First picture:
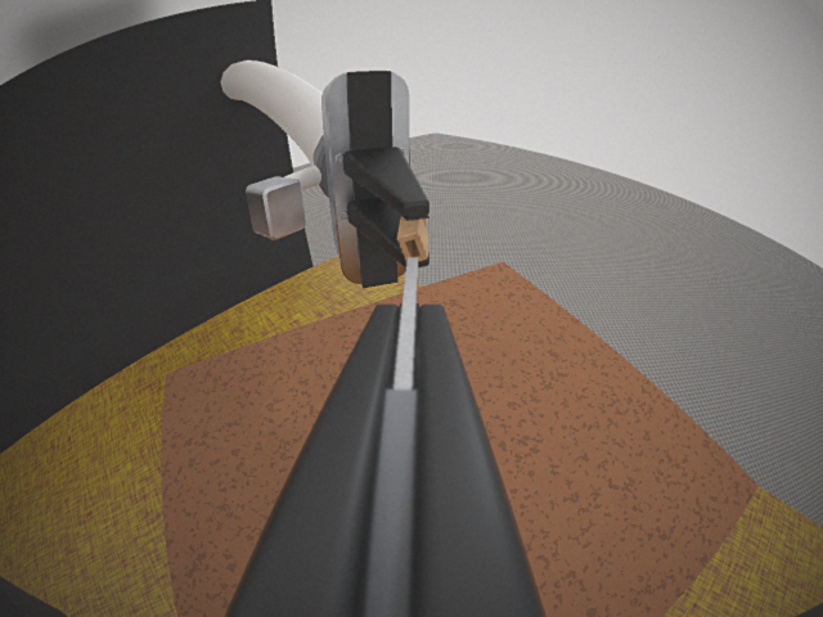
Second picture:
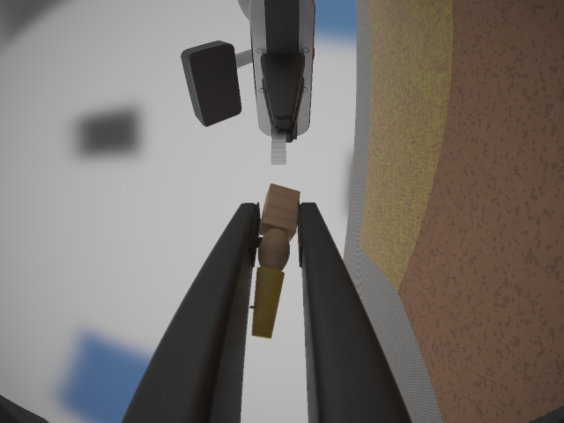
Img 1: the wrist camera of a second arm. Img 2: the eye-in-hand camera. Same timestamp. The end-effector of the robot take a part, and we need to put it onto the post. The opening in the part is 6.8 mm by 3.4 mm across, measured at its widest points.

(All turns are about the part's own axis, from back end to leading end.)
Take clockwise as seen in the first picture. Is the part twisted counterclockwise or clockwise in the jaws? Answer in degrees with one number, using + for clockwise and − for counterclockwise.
-17.7
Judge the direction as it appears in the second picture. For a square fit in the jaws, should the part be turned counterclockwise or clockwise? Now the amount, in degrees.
counterclockwise, 17.7°
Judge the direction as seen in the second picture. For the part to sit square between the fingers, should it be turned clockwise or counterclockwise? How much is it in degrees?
counterclockwise, 17.7°
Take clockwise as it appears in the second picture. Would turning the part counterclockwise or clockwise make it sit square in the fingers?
counterclockwise
